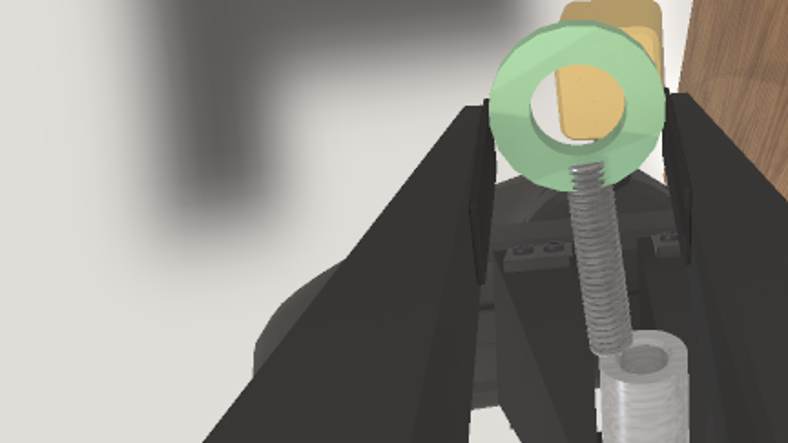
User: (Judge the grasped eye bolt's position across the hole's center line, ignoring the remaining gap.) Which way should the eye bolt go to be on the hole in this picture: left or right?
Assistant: right
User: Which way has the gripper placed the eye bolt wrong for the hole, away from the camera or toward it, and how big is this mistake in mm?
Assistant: Toward the camera, 4.1 mm.
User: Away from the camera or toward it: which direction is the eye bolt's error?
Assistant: Toward the camera.
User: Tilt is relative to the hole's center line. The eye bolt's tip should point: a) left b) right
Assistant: a
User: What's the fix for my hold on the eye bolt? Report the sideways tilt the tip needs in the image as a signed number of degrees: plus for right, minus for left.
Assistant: -5°
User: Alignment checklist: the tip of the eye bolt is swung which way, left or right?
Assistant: right
